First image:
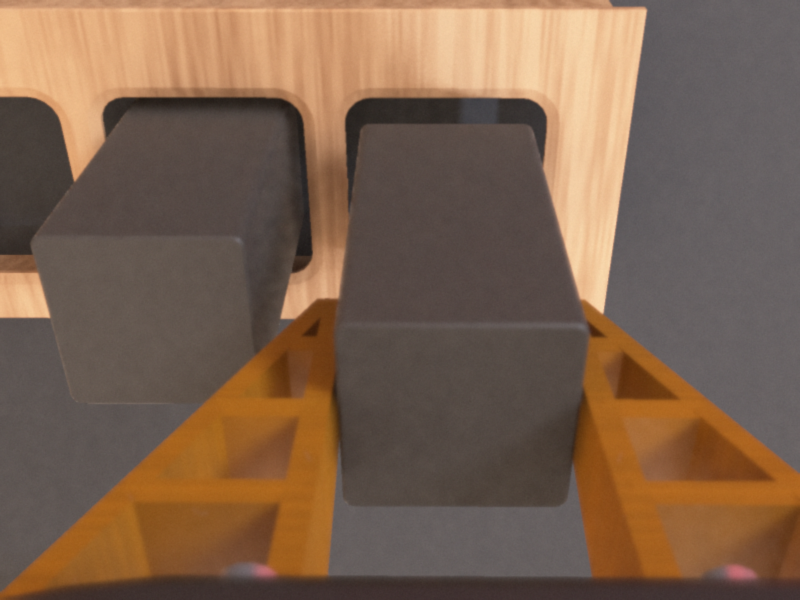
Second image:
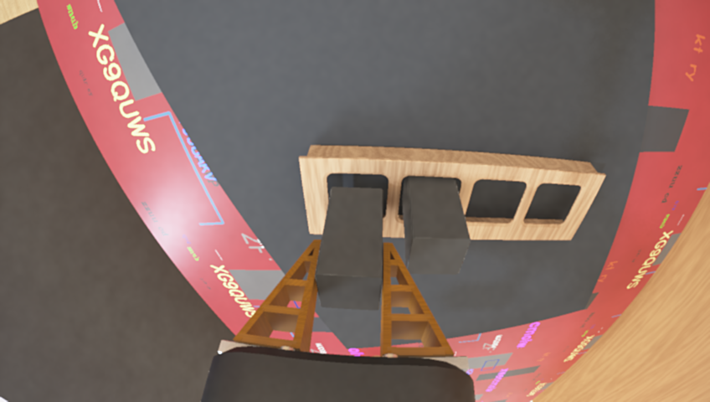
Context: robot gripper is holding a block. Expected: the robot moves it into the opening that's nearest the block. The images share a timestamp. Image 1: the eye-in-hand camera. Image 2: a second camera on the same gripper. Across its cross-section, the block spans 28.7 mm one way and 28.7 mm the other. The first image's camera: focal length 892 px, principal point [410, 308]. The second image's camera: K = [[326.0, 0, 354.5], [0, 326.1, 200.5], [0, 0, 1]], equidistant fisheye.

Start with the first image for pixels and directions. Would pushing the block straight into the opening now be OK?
Yes. It's lined up and straight, so guide it straight in.

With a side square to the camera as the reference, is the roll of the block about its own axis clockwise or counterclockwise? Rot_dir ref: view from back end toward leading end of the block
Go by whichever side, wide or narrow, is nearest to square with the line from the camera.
Clockwise
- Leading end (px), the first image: [445, 201]
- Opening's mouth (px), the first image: [444, 193]
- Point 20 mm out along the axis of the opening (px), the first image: [447, 248]
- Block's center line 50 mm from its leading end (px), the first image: [455, 377]
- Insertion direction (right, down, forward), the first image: [0.01, -0.55, 0.83]
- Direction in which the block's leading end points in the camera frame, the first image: [0.01, -0.55, 0.83]
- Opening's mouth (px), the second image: [357, 198]
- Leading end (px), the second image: [357, 206]
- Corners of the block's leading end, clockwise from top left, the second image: [330, 186], [383, 188], [380, 225], [333, 223]
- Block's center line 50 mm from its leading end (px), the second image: [350, 278]
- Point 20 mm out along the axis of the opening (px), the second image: [355, 222]
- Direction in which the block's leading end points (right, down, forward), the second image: [0.07, -0.66, 0.75]
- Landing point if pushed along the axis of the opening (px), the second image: [357, 200]
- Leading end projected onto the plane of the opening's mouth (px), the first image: [444, 187]
